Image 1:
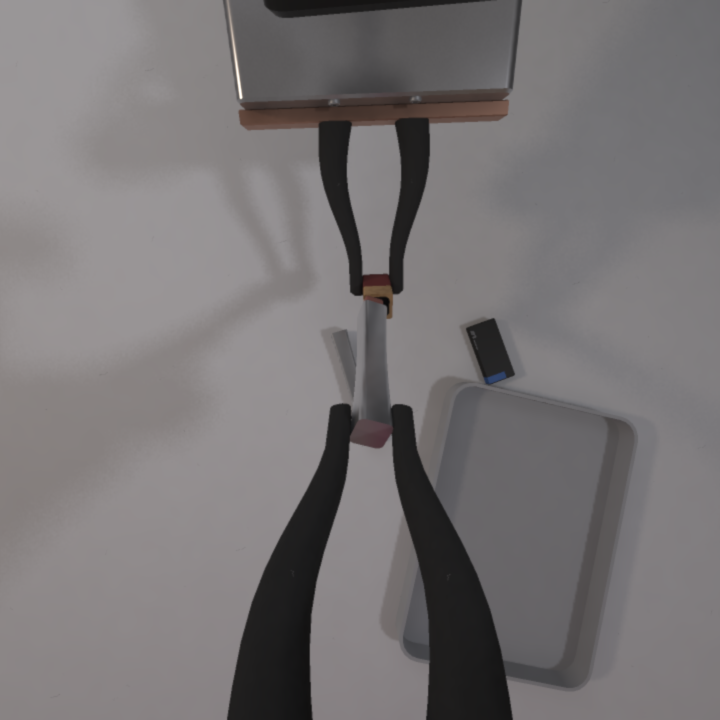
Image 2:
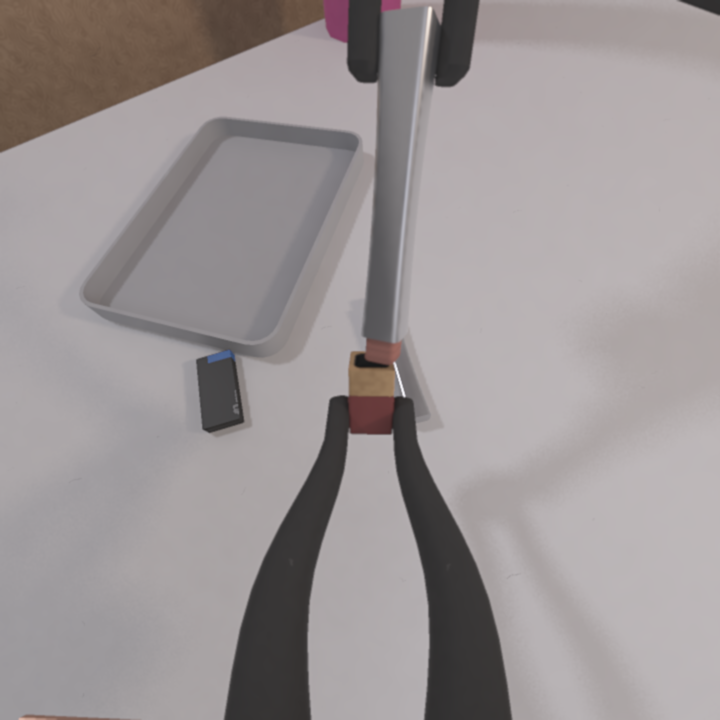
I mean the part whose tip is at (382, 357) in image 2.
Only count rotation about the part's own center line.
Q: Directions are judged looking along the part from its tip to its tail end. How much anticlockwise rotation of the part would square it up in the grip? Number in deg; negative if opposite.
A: -20
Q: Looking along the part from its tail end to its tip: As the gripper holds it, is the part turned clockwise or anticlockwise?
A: clockwise
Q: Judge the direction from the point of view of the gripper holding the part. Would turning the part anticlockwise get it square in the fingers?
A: yes
